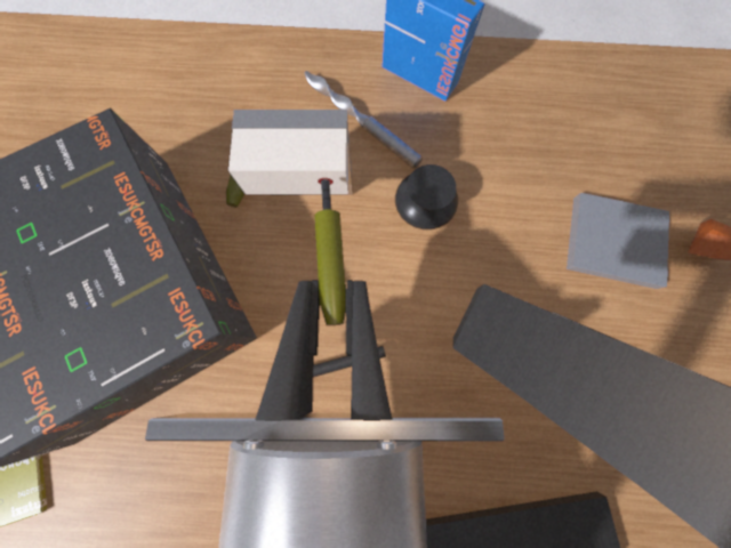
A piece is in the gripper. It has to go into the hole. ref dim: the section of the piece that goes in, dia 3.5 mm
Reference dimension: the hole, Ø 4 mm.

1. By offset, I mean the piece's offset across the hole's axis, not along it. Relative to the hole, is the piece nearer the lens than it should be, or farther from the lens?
Nearer

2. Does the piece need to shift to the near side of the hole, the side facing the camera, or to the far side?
far

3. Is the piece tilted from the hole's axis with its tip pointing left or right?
Left

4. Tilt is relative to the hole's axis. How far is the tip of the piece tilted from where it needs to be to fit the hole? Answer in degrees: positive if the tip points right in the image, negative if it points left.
-5°
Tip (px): [325, 180]
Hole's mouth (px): [325, 181]
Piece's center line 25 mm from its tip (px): [329, 242]
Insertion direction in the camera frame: [0.00, -0.97, 0.23]
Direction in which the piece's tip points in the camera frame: [-0.09, -0.97, 0.23]
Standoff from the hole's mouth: 4.0 mm
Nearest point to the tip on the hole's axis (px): [325, 190]
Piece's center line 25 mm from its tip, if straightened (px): [323, 243]
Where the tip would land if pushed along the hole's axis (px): [325, 171]
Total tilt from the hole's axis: 5°
